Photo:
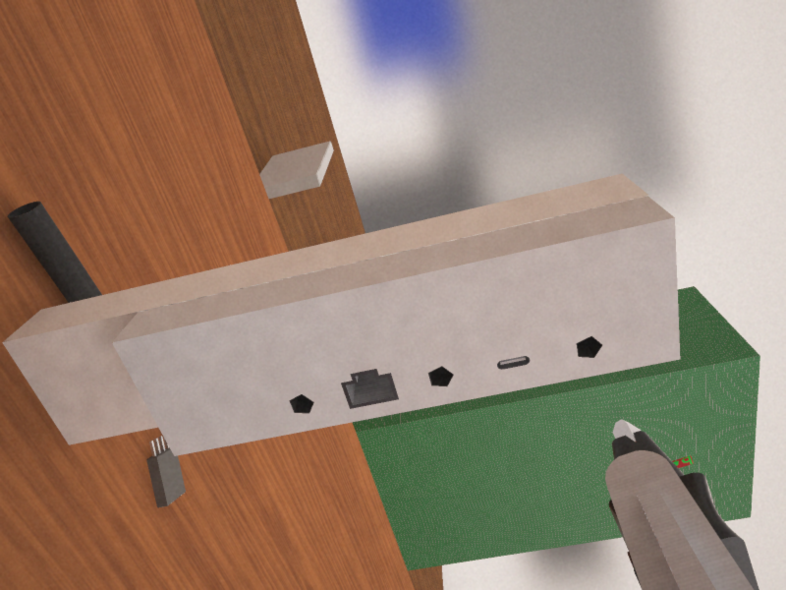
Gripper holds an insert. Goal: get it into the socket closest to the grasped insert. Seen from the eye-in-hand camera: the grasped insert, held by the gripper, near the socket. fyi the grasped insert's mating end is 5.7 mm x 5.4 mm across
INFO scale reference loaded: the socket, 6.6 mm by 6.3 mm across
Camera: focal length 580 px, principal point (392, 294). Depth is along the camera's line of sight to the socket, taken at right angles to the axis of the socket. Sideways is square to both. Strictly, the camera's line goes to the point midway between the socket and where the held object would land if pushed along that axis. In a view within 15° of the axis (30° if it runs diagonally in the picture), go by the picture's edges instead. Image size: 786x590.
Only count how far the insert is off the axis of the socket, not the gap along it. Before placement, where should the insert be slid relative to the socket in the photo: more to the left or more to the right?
It should be slid more to the right.

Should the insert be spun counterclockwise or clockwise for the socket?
Clockwise

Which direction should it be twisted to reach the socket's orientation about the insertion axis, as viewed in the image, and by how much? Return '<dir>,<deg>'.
clockwise,11.8
